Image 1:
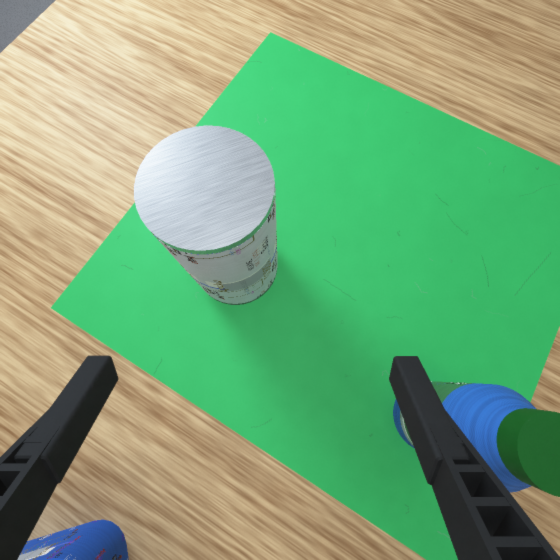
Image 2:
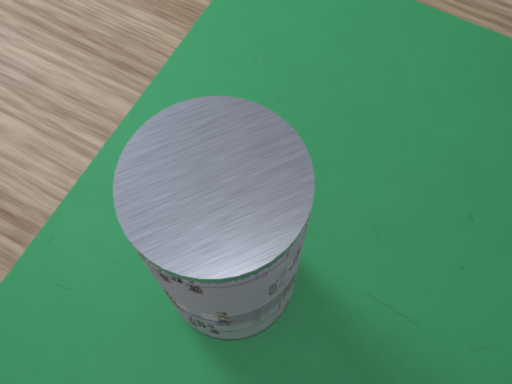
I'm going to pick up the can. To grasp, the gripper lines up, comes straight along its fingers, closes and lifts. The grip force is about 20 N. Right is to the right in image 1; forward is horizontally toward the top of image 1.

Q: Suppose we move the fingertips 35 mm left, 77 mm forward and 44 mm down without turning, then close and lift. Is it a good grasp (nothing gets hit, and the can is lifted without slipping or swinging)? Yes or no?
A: Yes
